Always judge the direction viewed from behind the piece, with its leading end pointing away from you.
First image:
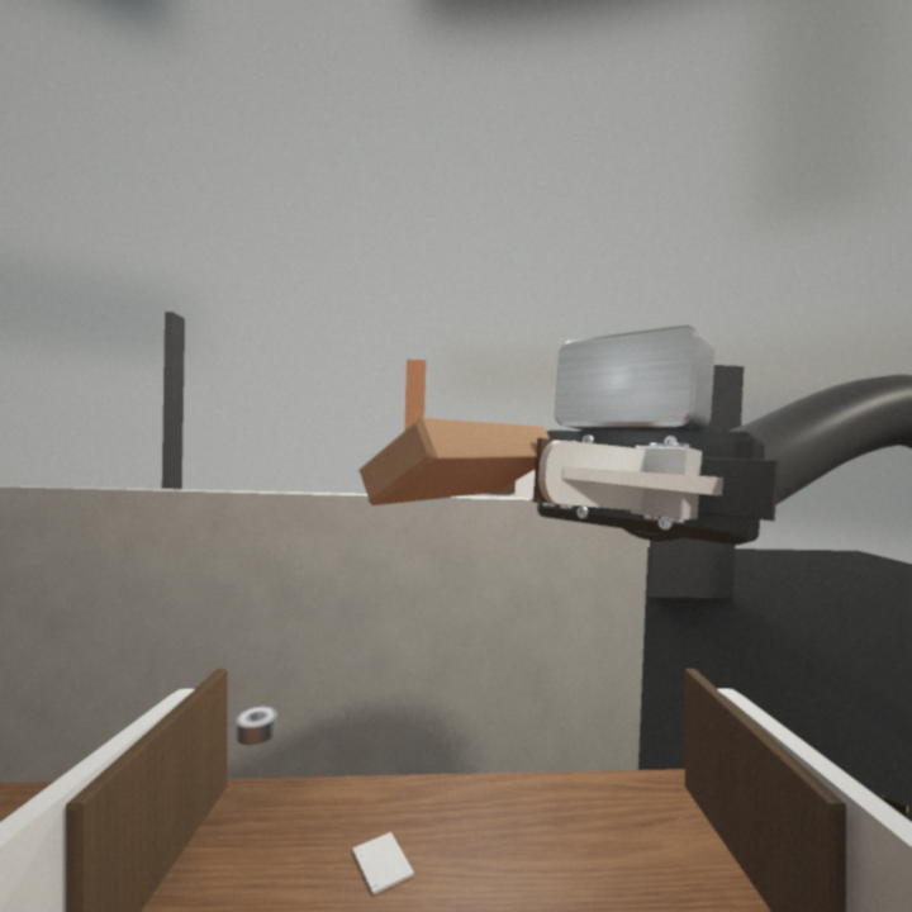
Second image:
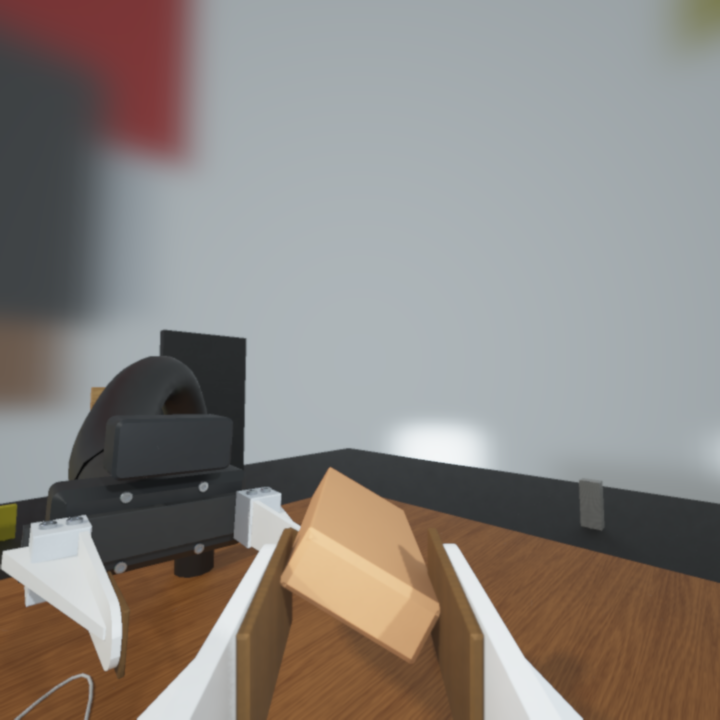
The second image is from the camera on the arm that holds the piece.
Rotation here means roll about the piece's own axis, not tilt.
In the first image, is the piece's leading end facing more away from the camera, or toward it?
Toward
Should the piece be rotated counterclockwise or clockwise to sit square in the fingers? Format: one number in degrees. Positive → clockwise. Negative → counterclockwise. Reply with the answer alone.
-30
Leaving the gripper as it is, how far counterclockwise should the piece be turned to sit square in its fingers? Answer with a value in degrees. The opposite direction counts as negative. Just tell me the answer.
30
